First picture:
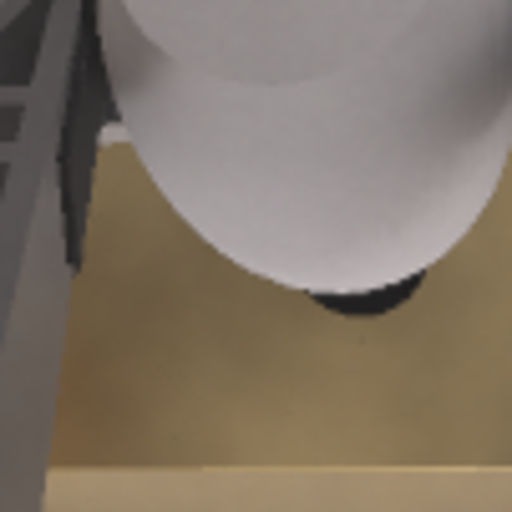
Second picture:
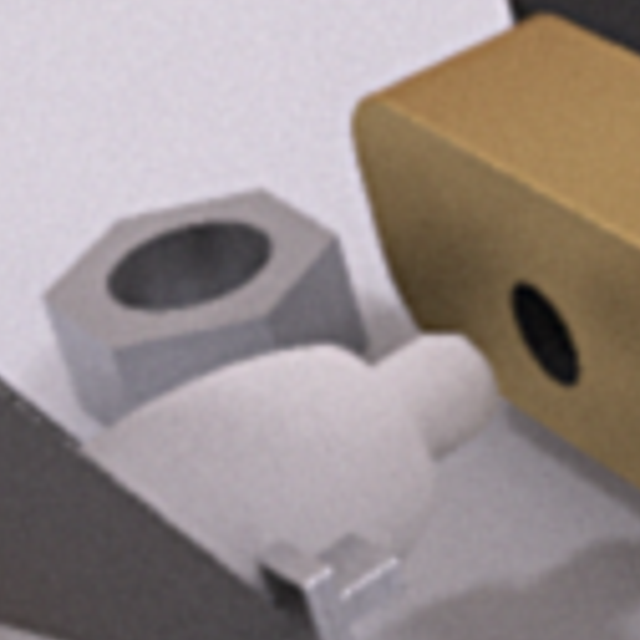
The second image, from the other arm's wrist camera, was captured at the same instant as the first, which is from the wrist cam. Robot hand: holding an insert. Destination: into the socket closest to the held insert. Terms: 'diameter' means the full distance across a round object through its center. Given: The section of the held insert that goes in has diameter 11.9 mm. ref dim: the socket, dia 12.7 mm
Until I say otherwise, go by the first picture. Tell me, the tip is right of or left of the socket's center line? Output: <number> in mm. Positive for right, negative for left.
0.2
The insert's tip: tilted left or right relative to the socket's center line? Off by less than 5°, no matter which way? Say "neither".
right
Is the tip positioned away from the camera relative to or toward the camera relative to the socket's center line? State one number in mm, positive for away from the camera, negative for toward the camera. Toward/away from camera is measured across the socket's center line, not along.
-0.1
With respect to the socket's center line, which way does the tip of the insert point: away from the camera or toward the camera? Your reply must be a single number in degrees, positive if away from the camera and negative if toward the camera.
0.7
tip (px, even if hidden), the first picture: [364, 217]
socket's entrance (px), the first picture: [360, 251]
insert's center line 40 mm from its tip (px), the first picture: [307, 27]
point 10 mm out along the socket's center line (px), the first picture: [362, 215]
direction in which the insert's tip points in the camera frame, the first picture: [0.12, 0.40, 0.91]
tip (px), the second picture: [468, 373]
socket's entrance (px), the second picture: [545, 334]
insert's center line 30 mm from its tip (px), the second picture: [242, 517]
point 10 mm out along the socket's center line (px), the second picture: [468, 375]
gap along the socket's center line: 9.8 mm
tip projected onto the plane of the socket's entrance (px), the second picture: [544, 333]
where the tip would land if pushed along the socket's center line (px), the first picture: [361, 252]
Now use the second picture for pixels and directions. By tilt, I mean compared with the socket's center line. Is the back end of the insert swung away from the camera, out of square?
No
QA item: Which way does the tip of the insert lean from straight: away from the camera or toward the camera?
The tip leans 5.8° away from the camera.
